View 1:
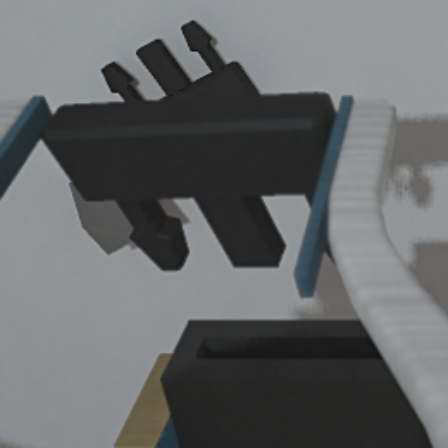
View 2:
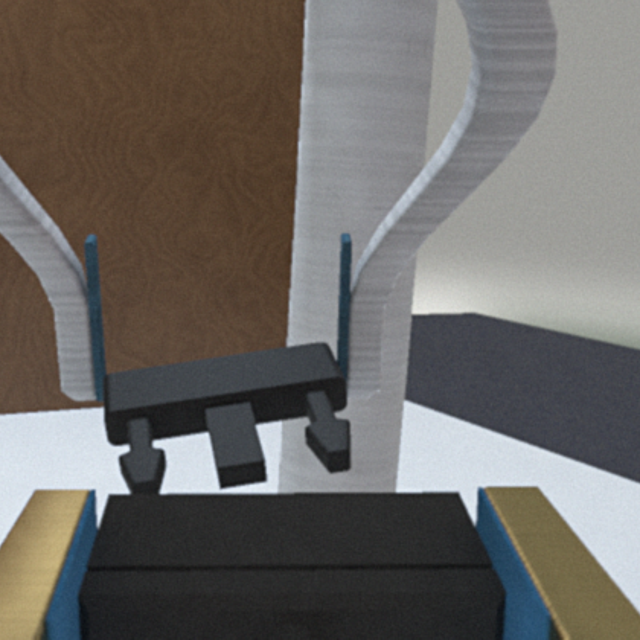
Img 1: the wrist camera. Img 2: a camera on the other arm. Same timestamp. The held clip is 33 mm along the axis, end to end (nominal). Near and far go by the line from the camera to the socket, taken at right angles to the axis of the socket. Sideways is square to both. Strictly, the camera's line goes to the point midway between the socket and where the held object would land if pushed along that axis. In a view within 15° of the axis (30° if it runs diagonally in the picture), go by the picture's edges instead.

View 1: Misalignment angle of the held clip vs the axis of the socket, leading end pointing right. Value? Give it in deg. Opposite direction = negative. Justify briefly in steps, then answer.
Leading end at (261, 258)
30 mm back along its center line: (188, 124)
If it were straight, that would be at (231, 98)
The difference has a component of 45.7 px left
At about 7.61 px/mm, that's 45.7 / 7.61 = 6.0 mm
Its tail end leans asin(6.0 / 30) = 12° that way, so its leading end points right
Final answer: +12

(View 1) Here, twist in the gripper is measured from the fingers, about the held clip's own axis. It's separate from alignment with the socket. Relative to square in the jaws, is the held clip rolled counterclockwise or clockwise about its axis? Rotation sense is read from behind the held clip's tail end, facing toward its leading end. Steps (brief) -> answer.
Across its leading end, its midline runs from (165, 260) to (361, 257)
Square in the fingers, that would run from (161, 268) to (363, 249)
So it's rolled about 5° clockwise
Final answer: Clockwise

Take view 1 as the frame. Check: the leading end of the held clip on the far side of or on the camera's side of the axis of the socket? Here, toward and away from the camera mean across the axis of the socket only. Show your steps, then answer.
View 1: leading end at (261, 258), socket at (310, 348)
View 2: leading end at (243, 476), socket at (283, 537)
Let g be the gap along the axis, d the offset away from view 1's camera, and s the offset to the right in view 1
s ≈ -5.1 mm
In view 1 it looks 15.2 mm out along the axis: 0.7 g + 0.71 d + 0.02 s = 15.2
In view 2 it looks 9.4 mm out along the axis: 0.46 g - 0.8 d - 0.38 s = 9.4
Solving: g = 19.8 mm, d = 2.0 mm
Final answer: Far side

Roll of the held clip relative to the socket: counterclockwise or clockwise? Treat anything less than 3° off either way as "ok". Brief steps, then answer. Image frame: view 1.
Across its leading end, its midline runs from (165, 260) to (361, 257)
Matched to the socket, that would run from (161, 269) to (363, 248)
So it's rolled about 6° clockwise
Final answer: Clockwise

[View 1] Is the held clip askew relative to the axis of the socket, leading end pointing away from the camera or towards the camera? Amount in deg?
Away, 7°

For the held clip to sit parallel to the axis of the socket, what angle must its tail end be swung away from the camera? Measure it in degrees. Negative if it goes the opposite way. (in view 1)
+7

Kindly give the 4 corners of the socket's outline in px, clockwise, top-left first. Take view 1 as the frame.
(203, 337), (423, 337), (420, 359), (193, 359)

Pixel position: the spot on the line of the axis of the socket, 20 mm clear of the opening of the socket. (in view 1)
(295, 257)

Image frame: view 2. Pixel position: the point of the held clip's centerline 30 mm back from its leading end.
(219, 379)

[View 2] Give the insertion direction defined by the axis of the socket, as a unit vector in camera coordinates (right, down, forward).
[0.00, 0.23, -0.97]

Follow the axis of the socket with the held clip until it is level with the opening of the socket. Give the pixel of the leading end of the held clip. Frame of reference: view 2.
(242, 538)

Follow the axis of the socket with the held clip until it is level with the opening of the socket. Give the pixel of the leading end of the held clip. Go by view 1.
(278, 347)

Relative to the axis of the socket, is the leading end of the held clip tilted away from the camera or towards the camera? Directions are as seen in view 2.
Away

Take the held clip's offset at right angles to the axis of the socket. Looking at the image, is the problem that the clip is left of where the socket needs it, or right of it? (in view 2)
It's left of it.

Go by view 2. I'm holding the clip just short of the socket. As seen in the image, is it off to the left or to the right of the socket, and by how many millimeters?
To the left, 5.5 mm
